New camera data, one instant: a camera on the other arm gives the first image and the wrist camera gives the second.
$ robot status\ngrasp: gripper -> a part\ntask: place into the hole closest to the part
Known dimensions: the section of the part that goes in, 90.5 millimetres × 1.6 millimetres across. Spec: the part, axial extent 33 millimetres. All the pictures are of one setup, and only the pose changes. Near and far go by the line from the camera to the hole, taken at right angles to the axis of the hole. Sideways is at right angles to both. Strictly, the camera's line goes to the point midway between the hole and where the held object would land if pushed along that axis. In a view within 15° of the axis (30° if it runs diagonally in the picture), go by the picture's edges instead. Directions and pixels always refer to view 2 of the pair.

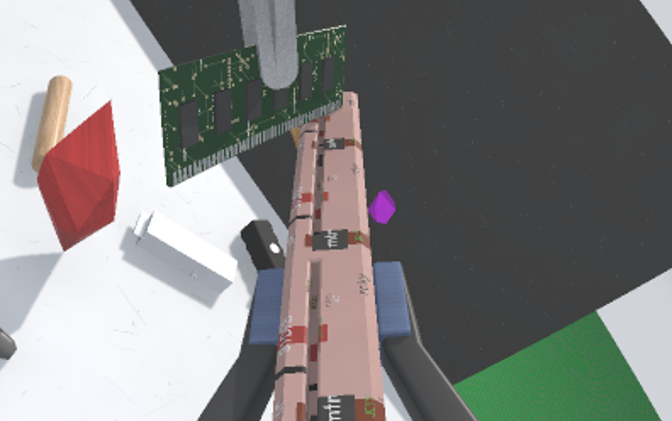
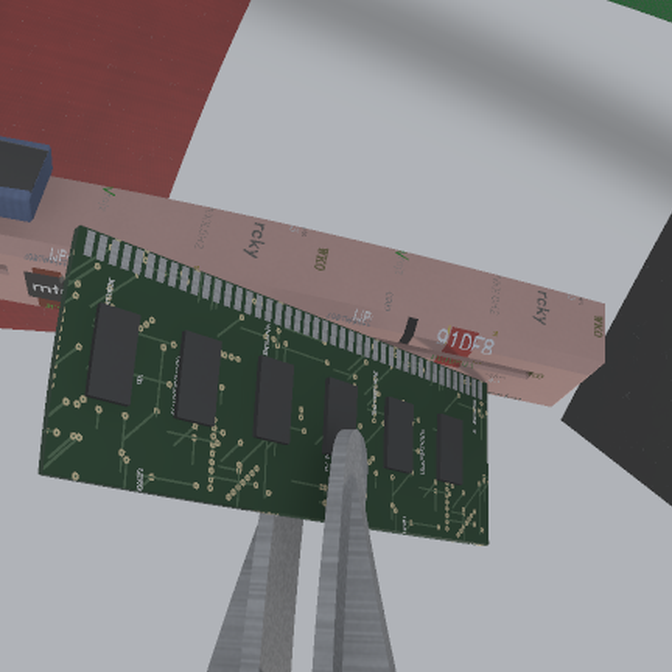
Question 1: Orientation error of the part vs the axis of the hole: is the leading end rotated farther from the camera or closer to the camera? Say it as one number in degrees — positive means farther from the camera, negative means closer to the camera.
-7

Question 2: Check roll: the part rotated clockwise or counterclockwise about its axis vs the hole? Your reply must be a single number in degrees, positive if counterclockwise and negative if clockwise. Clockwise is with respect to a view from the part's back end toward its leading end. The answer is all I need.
-32

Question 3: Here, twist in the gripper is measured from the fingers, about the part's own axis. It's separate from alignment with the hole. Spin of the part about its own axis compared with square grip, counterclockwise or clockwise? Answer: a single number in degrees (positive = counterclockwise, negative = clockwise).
+29

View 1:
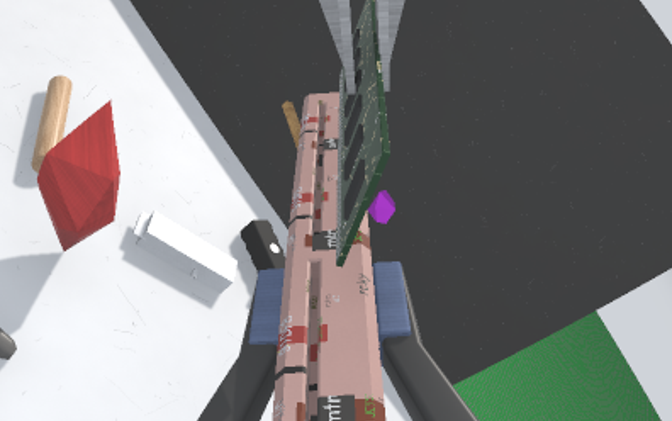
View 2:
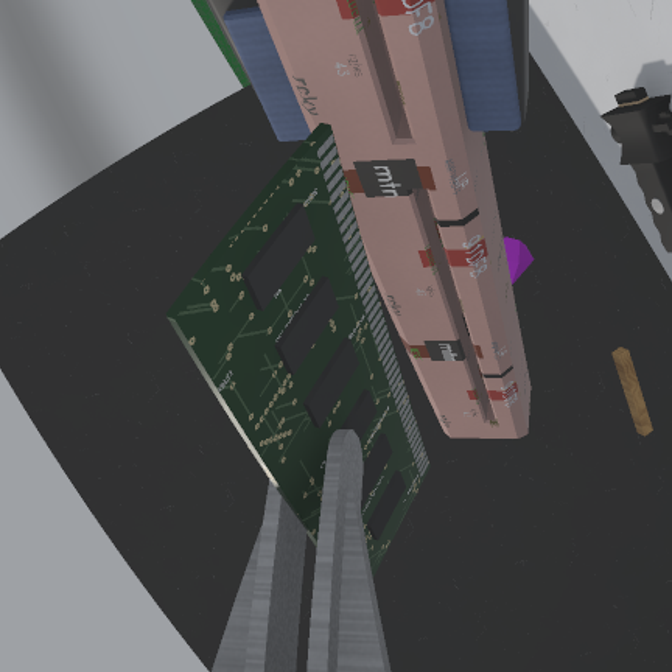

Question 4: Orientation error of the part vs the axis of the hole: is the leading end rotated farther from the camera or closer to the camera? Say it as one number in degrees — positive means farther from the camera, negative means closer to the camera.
+4

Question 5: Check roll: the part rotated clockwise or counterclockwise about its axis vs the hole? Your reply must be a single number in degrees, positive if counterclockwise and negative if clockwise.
0

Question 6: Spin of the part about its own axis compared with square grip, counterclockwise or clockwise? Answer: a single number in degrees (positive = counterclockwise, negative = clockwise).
-2

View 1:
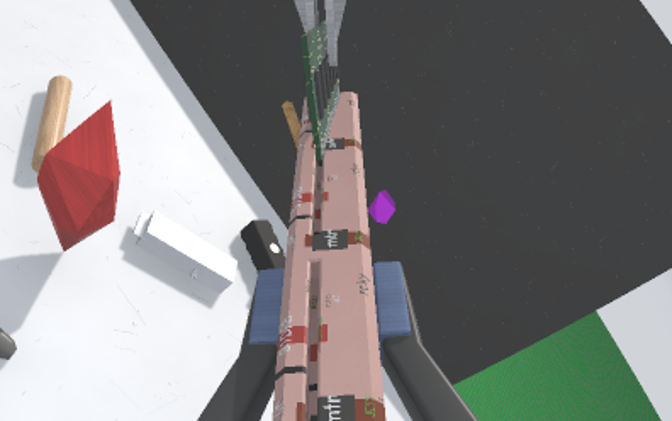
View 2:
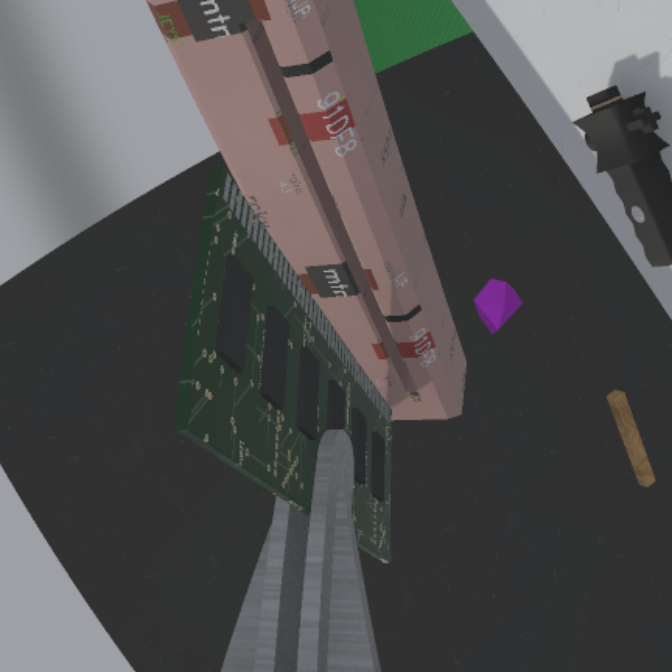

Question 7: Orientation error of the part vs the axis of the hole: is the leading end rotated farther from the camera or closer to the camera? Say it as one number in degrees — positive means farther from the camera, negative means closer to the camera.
-9

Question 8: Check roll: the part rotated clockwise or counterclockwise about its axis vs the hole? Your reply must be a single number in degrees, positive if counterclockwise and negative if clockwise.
-2

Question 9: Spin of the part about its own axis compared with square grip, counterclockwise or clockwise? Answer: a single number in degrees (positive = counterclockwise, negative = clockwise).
0

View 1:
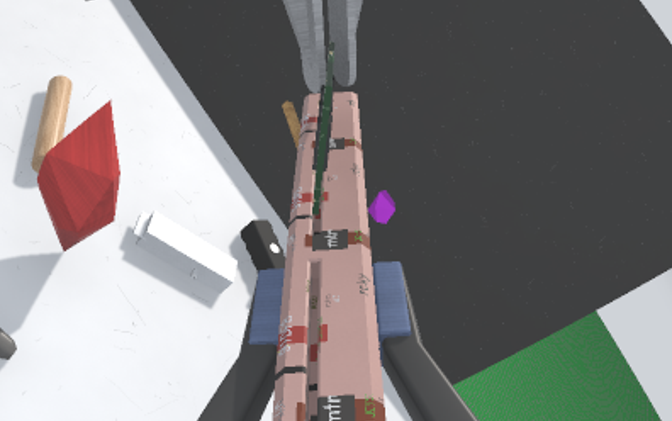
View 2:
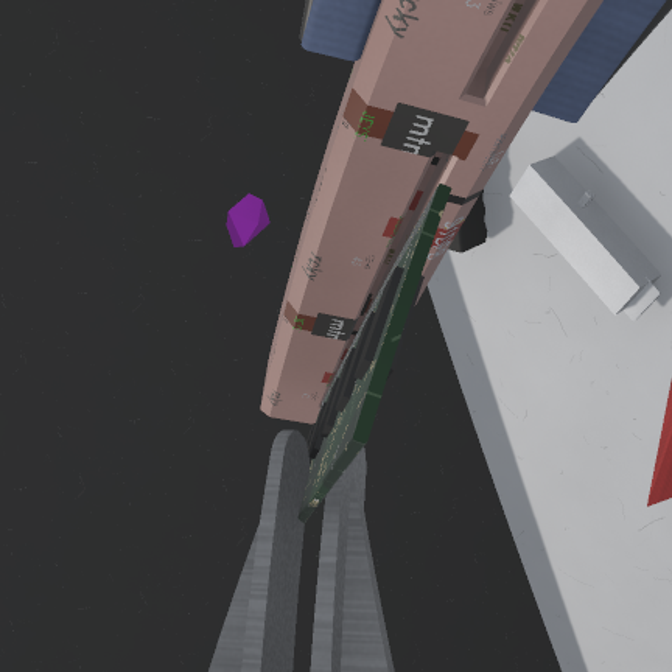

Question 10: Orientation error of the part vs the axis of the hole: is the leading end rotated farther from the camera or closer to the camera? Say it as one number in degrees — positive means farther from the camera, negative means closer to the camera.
-4

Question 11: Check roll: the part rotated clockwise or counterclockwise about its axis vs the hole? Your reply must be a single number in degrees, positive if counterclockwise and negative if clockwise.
-1

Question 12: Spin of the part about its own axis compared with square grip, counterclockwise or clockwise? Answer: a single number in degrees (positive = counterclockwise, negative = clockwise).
-27

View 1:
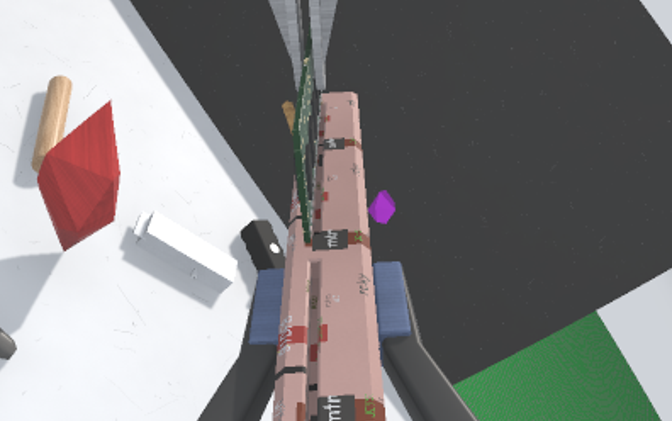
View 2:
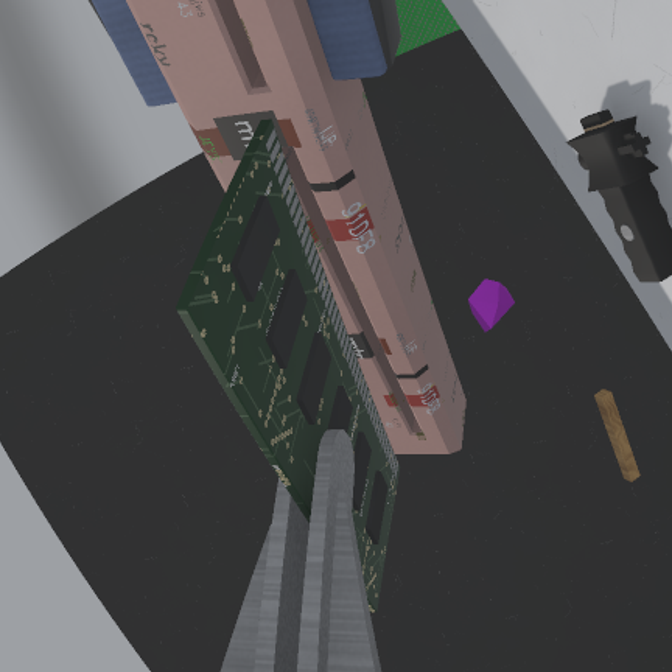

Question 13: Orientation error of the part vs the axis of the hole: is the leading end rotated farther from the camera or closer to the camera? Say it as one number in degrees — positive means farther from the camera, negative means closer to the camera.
+5

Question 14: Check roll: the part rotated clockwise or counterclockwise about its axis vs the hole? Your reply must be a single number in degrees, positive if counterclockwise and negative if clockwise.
-1

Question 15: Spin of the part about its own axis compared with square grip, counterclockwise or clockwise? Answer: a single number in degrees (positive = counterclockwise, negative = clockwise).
0
